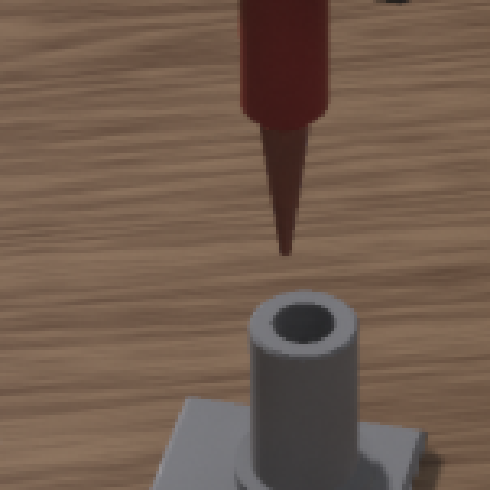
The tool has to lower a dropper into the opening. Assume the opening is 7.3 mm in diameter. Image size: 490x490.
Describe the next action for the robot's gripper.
Shift the dropper 2.0 mm to the right and 2.1 mm nearer to the camera. Then slide it straight in.
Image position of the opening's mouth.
(303, 323)
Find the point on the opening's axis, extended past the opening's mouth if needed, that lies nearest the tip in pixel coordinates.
(303, 265)
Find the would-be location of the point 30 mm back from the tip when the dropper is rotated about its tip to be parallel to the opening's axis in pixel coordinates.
(284, 29)
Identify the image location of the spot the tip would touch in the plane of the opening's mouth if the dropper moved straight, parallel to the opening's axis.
(285, 311)
